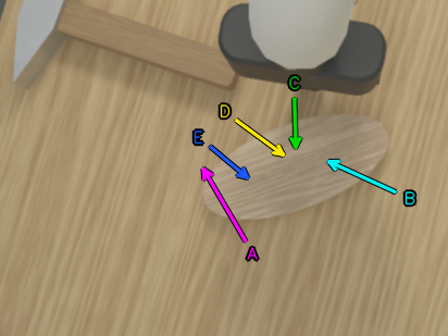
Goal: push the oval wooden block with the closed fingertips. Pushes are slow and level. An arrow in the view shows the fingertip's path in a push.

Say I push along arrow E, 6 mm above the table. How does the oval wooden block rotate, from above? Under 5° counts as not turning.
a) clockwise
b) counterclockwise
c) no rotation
b
